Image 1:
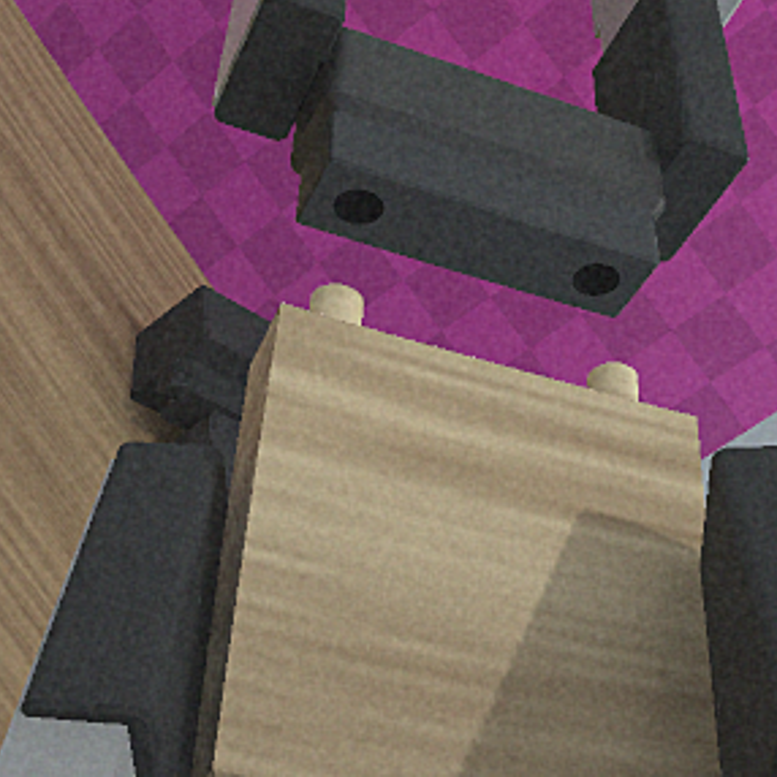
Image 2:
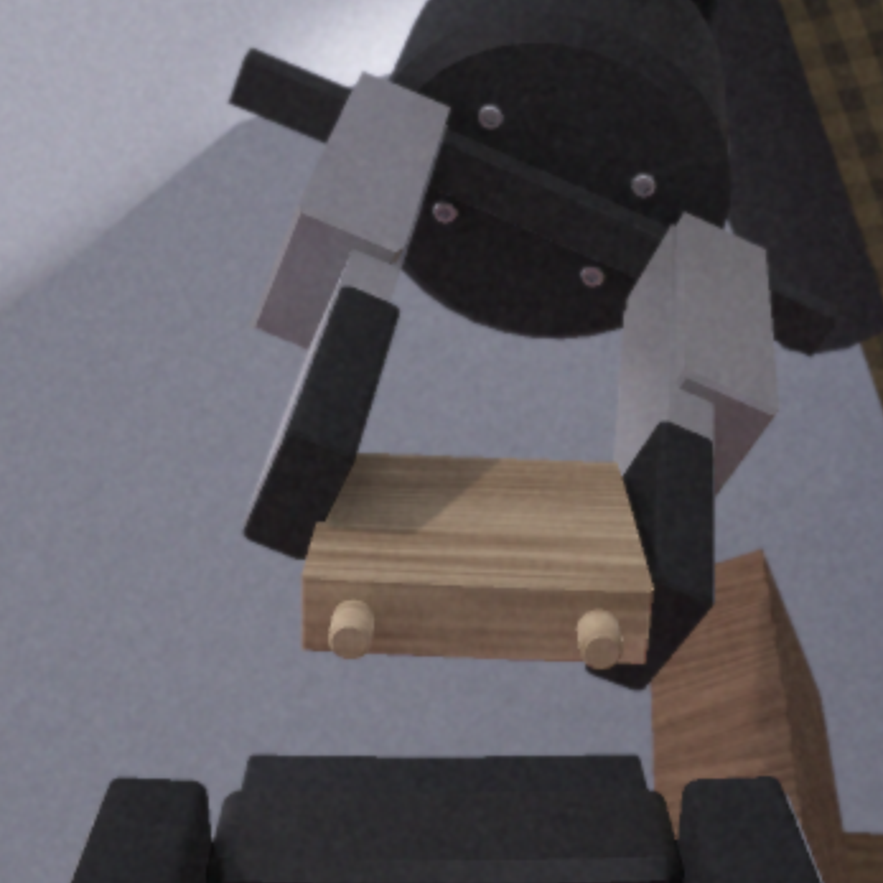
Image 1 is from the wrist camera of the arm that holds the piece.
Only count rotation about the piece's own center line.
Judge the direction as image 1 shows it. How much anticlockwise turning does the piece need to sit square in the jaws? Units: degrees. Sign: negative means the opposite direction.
22

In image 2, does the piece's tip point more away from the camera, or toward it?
Toward

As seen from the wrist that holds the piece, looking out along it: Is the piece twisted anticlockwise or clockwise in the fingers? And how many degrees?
22° clockwise

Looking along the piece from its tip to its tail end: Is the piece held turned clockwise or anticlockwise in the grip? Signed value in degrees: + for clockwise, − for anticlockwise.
-22
